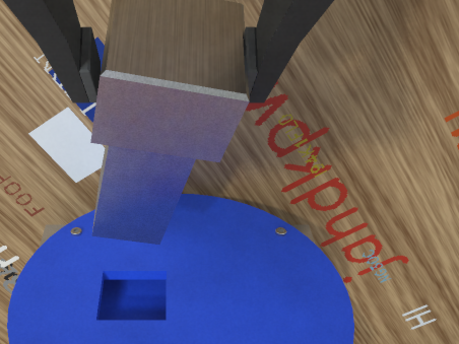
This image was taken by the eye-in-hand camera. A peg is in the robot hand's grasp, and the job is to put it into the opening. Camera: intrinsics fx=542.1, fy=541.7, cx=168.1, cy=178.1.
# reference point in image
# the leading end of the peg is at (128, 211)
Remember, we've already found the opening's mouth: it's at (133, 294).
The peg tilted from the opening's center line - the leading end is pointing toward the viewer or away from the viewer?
Away
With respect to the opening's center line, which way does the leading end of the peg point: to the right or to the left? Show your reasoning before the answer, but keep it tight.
Leading end at (128, 211)
50 mm back along its center line: (155, 117)
If it were straight, that would be at (121, 73)
The difference has a component of 30.3 px to the right
At about 3.65 px/mm, that's 30.3 / 3.65 = 8.3 mm
Its back end leans asin(8.3 / 50) = 10° that way, so its leading end points to the left
Answer: Left
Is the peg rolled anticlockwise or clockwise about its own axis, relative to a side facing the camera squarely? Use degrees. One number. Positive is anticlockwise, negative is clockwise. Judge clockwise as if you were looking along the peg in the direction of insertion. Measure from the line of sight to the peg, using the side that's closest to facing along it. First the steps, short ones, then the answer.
Across its leading end, its midline runs from (97, 207) to (159, 216)
Square to the camera, that would run from (98, 203) to (158, 220)
So it's rolled about 9° anticlockwise
Answer: 9
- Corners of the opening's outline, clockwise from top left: (103, 270), (166, 270), (166, 320), (96, 320)
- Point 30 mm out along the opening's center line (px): (129, 234)
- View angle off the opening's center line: 44°
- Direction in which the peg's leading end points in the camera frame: [-0.20, 0.55, 0.81]
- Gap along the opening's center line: 41.1 mm
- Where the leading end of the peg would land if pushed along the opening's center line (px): (133, 296)
